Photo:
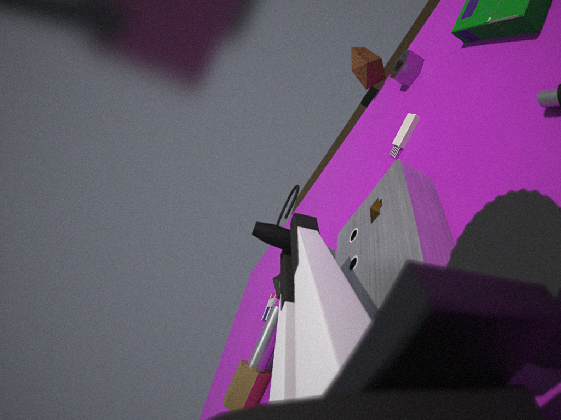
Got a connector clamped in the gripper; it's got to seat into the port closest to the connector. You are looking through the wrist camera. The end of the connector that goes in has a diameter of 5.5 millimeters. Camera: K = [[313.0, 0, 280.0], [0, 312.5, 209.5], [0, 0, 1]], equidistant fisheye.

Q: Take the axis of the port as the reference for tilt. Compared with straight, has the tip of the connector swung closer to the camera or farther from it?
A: closer

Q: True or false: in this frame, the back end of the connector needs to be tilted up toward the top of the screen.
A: True

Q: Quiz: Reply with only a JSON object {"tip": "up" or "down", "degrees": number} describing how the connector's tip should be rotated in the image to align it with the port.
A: {"tip": "down", "degrees": 5}
